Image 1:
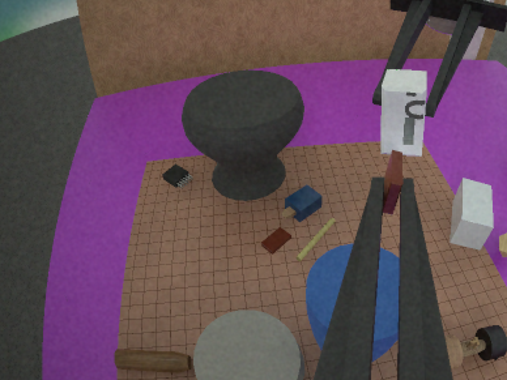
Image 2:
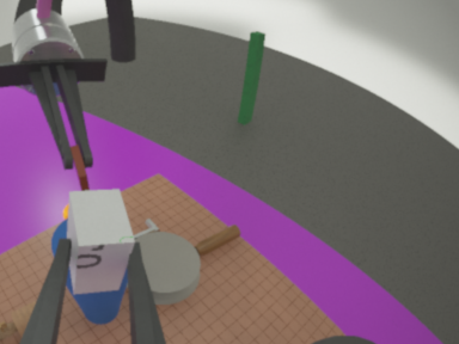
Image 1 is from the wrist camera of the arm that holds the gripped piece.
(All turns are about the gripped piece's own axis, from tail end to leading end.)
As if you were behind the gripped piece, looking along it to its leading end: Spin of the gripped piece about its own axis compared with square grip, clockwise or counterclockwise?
clockwise
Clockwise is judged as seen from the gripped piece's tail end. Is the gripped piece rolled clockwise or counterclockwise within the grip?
clockwise
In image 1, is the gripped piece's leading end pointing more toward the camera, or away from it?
away
